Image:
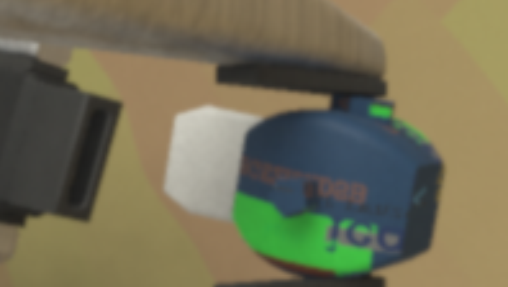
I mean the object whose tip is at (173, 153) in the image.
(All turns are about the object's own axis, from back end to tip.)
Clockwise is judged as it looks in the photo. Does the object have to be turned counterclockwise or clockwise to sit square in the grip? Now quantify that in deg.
Clockwise, 4°
